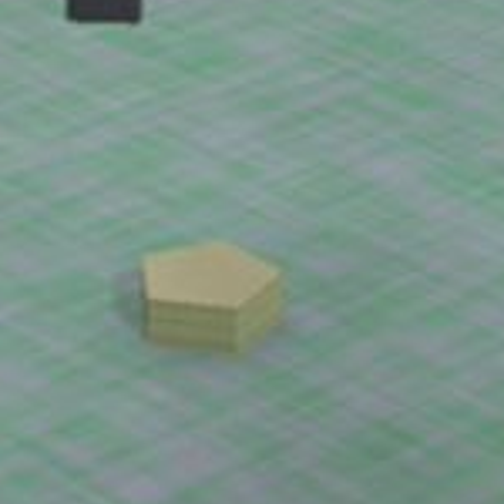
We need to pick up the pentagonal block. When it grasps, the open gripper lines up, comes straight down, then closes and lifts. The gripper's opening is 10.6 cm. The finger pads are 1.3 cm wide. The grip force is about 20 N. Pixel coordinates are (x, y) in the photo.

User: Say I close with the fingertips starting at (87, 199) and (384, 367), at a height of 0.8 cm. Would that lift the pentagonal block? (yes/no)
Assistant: yes
